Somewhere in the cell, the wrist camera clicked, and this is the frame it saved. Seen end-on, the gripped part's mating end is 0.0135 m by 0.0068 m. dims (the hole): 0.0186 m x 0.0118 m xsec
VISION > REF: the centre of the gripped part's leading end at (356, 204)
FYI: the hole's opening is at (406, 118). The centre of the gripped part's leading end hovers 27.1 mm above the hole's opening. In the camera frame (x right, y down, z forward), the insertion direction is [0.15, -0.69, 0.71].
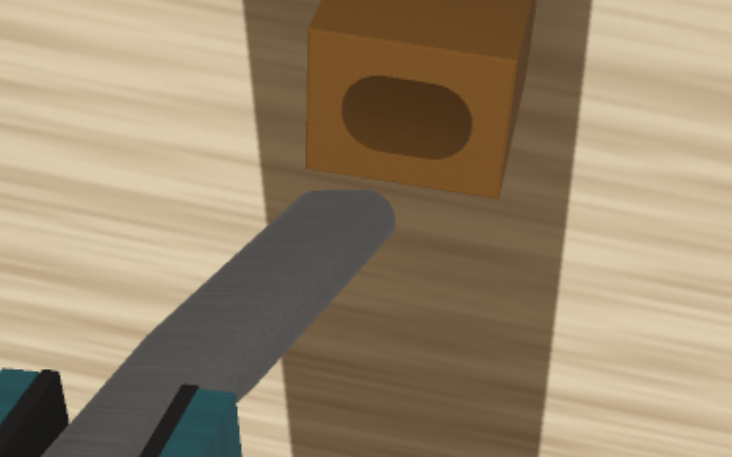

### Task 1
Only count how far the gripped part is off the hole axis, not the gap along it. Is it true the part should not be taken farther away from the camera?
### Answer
No
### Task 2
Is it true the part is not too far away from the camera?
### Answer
Yes
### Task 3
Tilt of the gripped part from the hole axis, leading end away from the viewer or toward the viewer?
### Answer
away
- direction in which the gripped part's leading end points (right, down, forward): [0.32, -0.54, 0.78]
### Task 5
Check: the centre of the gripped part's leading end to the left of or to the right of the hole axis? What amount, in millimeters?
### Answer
2.5 mm left
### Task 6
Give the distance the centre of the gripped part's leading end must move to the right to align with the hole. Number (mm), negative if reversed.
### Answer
+2.5
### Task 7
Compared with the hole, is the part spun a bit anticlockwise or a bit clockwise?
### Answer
anticlockwise
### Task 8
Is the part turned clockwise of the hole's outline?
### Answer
No.
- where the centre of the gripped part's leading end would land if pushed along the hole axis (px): (394, 98)
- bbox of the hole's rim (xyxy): [342, 76, 471, 159]
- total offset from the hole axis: 3.4 mm
